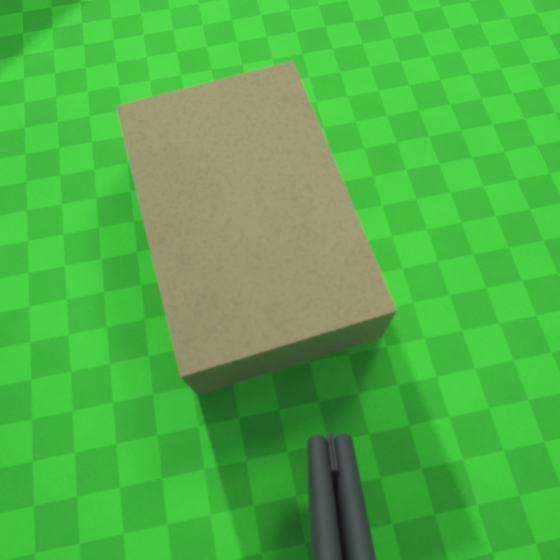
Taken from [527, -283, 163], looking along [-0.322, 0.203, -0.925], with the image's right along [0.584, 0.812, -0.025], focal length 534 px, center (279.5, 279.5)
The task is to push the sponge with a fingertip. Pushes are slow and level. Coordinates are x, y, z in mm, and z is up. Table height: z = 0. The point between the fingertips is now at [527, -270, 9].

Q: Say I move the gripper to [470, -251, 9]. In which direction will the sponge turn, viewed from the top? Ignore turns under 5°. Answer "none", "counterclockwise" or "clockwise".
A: none

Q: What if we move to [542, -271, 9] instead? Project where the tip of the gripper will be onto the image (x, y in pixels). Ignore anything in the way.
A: [360, 519]
